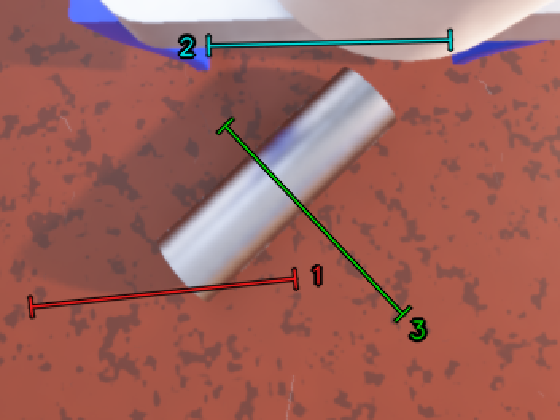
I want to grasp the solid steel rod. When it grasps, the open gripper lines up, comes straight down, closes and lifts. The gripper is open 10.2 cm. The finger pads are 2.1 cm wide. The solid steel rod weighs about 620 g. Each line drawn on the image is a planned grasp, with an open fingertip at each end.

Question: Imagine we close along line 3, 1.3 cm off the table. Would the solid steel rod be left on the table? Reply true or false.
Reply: false
